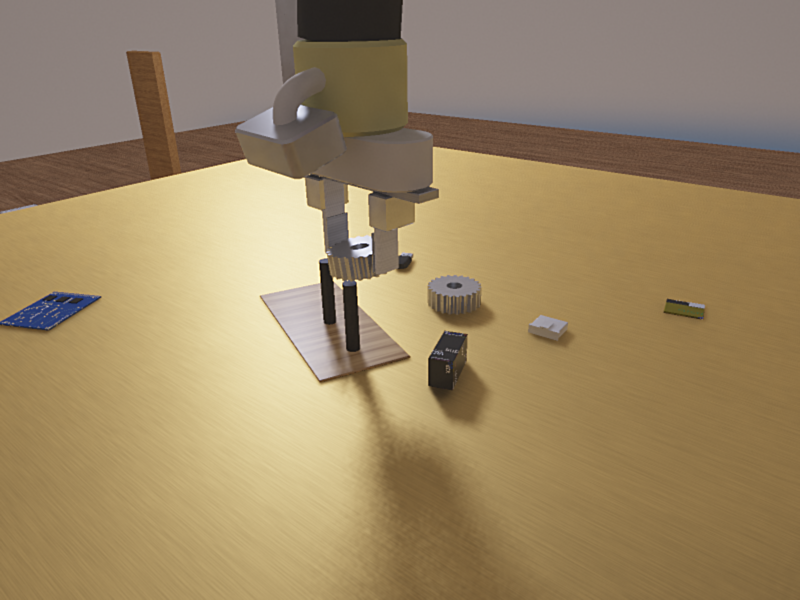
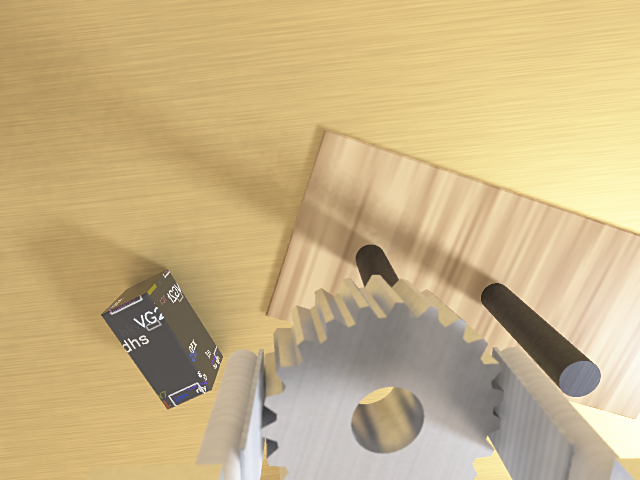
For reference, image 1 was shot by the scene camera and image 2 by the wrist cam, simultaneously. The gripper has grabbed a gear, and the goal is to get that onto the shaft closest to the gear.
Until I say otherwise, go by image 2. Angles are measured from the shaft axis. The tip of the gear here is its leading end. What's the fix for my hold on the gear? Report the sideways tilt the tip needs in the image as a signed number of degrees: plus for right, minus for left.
7°
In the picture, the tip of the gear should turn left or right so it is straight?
right
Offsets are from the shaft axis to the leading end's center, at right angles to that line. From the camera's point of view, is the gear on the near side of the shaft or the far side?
The far side.
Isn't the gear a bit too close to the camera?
No
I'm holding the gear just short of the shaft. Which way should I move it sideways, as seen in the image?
Right.
